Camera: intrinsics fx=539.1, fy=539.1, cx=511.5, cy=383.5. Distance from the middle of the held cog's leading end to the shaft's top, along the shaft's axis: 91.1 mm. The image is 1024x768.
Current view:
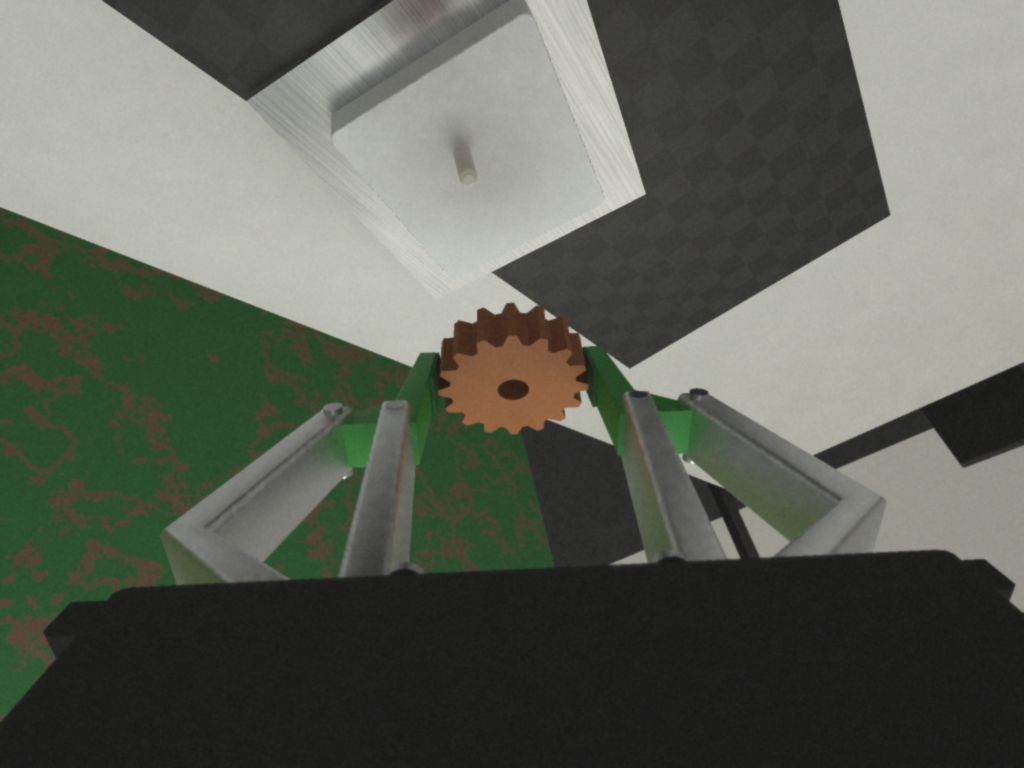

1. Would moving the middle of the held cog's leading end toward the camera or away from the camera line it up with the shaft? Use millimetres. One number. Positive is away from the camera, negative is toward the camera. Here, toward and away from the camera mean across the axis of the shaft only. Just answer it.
-2.3
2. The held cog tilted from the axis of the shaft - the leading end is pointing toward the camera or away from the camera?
away
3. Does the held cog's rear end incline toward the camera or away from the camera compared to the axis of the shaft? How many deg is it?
toward, 8.8 deg
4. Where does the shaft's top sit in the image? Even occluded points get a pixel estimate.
(469, 179)
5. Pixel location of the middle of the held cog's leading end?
(511, 357)
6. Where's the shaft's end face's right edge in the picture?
(474, 178)
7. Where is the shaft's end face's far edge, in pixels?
(470, 184)
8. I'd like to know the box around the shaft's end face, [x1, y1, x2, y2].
[463, 175, 474, 184]
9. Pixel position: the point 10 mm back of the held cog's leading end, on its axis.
(512, 380)
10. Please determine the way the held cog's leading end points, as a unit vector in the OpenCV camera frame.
[-0.04, -0.76, 0.65]
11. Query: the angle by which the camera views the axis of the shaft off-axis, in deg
36.2 deg
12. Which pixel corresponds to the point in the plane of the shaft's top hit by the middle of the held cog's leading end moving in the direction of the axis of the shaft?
(466, 185)
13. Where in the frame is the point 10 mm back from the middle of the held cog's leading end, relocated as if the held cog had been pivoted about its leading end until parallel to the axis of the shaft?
(517, 382)
